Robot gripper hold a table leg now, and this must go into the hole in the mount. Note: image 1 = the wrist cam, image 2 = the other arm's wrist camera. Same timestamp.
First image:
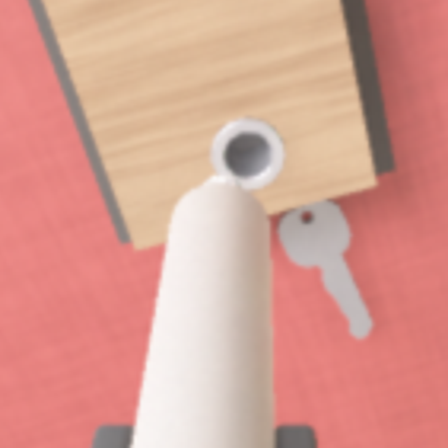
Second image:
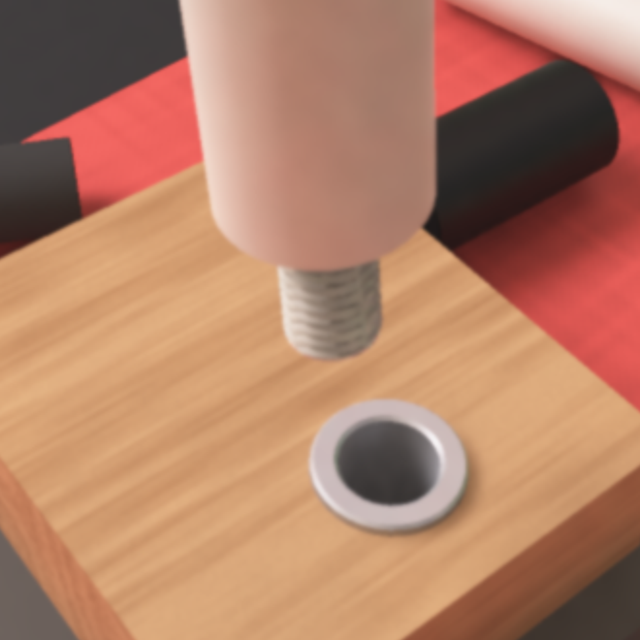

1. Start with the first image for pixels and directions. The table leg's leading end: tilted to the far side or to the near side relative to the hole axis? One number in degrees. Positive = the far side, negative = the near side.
3
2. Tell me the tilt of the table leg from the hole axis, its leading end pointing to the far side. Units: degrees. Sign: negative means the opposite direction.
3
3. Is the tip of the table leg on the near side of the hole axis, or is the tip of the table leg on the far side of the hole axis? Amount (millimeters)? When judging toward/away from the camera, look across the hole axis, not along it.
Near side, 1.9 mm
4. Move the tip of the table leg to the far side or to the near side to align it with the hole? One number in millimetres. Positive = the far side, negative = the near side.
1.9
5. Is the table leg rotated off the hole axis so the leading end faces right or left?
Right
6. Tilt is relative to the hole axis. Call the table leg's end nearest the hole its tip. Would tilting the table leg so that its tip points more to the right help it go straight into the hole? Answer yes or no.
no
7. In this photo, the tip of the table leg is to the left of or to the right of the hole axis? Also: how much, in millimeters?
Left, 7.0 mm
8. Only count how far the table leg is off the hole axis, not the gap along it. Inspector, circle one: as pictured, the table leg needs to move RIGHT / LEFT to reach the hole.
Right
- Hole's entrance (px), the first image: (248, 156)
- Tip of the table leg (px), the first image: (223, 195)
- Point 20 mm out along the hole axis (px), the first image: (254, 191)
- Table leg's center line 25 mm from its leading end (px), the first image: (219, 244)
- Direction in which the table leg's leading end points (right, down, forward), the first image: [0.00, -0.56, 0.83]
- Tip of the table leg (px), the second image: (333, 326)
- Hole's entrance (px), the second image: (389, 459)
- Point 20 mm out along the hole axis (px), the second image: (400, 341)
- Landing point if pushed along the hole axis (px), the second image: (327, 472)
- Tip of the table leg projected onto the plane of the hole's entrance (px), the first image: (218, 152)
